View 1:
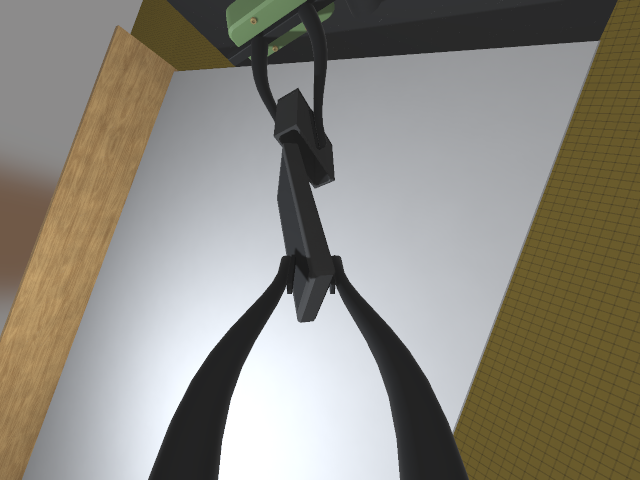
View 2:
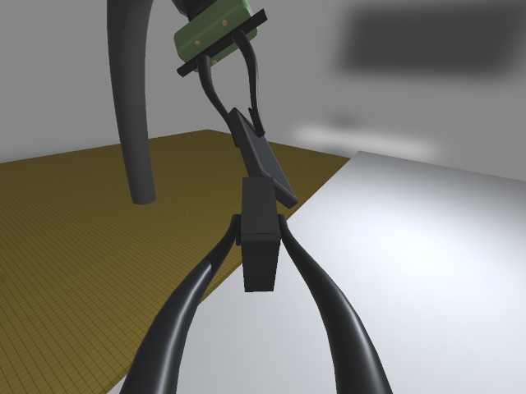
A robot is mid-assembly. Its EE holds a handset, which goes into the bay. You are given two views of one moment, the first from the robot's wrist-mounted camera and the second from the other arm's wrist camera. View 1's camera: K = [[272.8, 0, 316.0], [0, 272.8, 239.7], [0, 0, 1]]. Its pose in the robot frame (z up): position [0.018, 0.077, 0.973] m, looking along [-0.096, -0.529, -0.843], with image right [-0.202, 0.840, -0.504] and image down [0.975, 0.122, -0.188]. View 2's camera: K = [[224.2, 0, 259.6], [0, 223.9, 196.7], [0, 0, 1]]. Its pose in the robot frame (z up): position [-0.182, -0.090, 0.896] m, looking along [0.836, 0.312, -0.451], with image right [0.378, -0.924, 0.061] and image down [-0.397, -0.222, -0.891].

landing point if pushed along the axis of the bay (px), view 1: (287, 163)
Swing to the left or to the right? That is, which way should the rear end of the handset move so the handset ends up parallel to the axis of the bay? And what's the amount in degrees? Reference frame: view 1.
left, 10.2 degrees
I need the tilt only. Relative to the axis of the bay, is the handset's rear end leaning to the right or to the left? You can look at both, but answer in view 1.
right
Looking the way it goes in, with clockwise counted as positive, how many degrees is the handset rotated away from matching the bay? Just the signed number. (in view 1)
+40.7
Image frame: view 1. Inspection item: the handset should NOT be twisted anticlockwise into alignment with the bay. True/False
False
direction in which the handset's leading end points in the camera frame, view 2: [0.24, 0.68, -0.69]
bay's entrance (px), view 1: (306, 160)
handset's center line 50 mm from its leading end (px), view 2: (259, 154)
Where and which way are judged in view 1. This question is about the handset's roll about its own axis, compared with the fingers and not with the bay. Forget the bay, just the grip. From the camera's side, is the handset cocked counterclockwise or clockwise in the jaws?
clockwise
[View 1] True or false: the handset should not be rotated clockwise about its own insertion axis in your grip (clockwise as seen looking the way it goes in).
True
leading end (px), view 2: (277, 192)
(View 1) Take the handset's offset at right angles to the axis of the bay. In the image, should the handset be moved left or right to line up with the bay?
Right
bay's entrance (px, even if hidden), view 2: (257, 208)
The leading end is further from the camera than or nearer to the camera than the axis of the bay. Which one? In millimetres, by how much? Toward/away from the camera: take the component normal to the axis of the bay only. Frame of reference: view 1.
further, 3.8 mm
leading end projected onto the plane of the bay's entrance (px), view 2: (278, 203)
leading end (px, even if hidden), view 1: (286, 173)
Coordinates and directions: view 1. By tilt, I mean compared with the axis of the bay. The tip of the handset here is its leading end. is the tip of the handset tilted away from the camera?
yes
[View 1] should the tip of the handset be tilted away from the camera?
no
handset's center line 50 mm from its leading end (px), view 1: (297, 223)
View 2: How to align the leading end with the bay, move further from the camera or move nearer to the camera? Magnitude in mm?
further, 3.5 mm
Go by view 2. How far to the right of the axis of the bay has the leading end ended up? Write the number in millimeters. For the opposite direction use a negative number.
14.5
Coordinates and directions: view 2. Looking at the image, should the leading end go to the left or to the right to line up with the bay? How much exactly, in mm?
left, 14.5 mm
